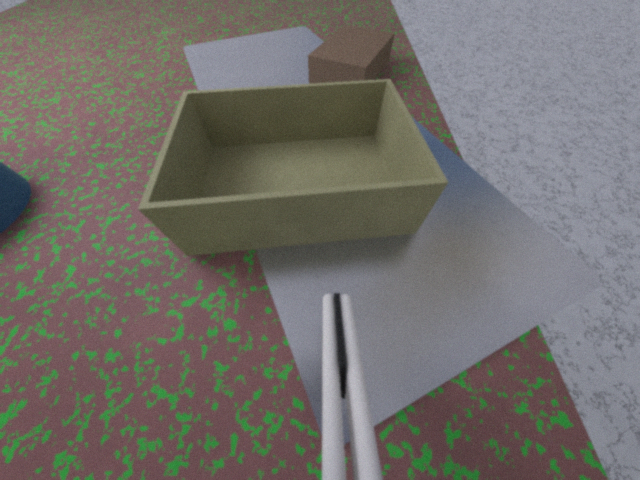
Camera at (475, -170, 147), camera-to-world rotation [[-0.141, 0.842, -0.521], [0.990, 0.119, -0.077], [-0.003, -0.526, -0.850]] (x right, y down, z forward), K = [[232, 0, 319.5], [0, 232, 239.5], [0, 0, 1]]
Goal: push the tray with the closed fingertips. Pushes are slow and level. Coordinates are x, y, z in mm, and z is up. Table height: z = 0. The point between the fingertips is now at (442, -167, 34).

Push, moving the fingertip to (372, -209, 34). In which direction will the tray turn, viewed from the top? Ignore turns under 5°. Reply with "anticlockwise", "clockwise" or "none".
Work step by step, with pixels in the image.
The push goes from (336, 306) to (283, 190).
In the image, it goes mostly up.
The center of mass is at (297, 168). Projected to the push's height, it's at (295, 151).
The push's line passes left of the center of mass.
Pushing up, left of the center of mass, turns it clockwise.
Answer: clockwise

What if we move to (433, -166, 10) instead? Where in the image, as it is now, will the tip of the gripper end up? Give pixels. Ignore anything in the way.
(336, 301)

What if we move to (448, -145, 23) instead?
(376, 328)

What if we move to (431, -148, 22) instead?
(372, 296)

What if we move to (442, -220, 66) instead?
(204, 263)
